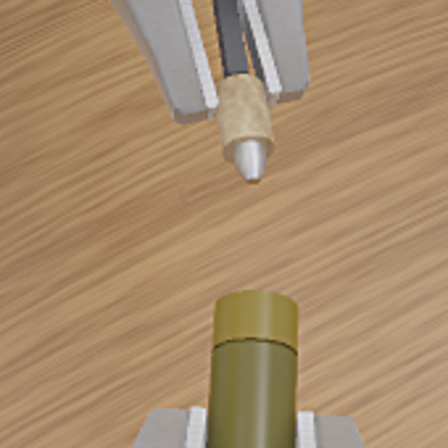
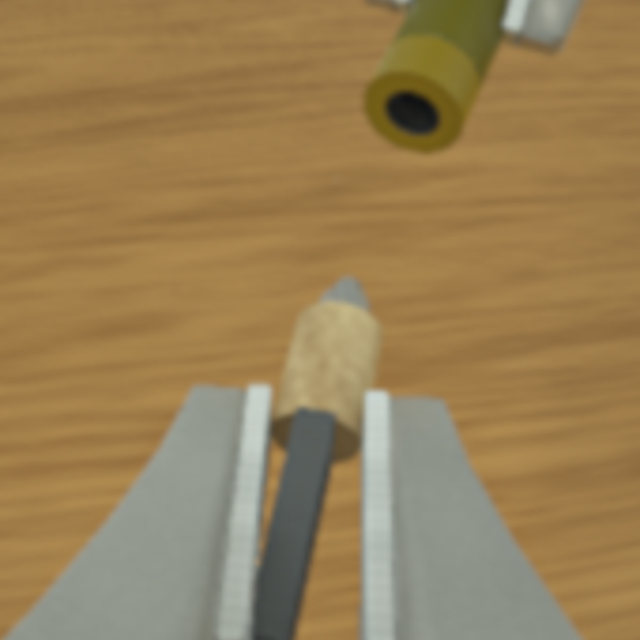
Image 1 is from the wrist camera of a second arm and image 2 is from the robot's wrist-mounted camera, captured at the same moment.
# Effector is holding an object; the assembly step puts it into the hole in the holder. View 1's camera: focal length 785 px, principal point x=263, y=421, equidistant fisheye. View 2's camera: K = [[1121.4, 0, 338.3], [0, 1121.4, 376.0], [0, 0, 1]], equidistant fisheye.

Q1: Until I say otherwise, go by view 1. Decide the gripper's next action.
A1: Swing the object's back end 10° right, pivoting on its tip. Shift the object 1.3 mm right and 3.2 mm towards the camera. Then slide it straight in.
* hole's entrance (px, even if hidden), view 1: x=256, y=308
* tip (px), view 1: x=253, y=181
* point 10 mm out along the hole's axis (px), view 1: x=259, y=248
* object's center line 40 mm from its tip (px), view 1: x=225, y=8
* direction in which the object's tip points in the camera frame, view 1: [0.14, 0.96, -0.25]
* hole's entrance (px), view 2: x=412, y=113
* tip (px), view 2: x=350, y=284
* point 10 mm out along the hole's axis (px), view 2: x=384, y=169
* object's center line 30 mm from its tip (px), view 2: x=292, y=538
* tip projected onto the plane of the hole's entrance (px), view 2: x=421, y=136
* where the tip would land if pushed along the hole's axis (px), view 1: x=247, y=316
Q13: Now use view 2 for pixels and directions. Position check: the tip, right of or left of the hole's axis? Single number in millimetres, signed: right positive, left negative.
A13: +2.1
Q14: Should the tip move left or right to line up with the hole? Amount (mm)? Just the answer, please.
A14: left, 2.1 mm
